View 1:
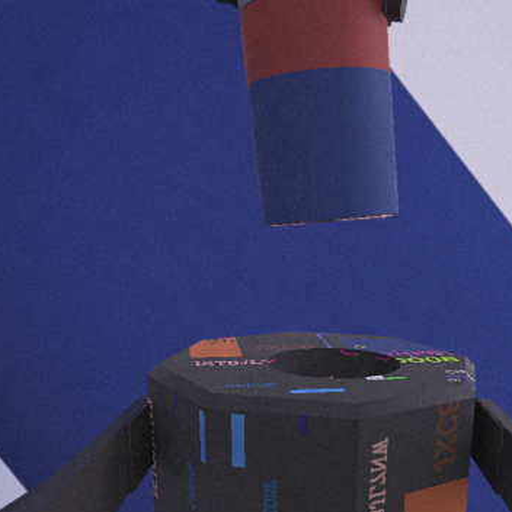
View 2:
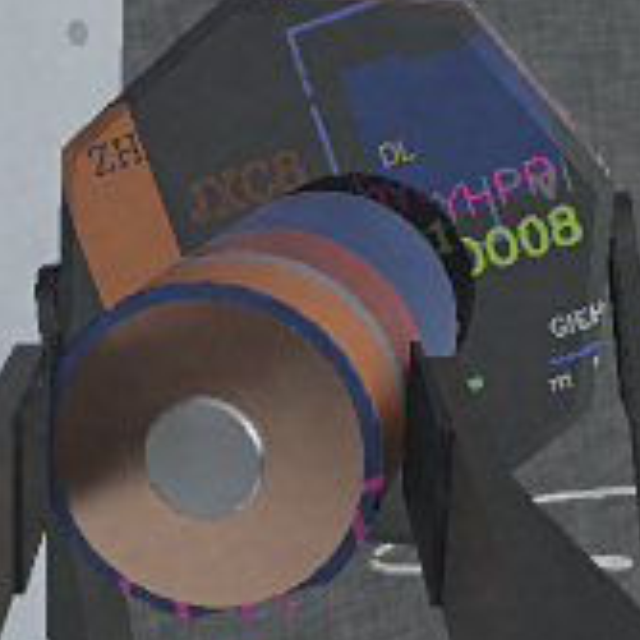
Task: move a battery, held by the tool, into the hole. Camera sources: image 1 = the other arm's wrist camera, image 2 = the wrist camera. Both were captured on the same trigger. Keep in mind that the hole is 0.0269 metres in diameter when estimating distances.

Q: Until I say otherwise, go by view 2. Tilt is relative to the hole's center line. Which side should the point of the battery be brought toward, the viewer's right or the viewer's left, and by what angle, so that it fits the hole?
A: The viewer's left, 6°
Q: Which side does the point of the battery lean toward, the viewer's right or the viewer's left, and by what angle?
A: The viewer's right, 6°
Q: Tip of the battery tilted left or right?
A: Right
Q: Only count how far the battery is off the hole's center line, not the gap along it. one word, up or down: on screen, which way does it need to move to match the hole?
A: down
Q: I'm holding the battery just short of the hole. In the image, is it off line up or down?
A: up
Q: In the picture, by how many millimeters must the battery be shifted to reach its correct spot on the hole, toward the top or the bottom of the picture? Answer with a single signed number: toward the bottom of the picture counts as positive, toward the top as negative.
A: +2 mm
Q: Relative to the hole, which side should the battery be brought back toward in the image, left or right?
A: Right
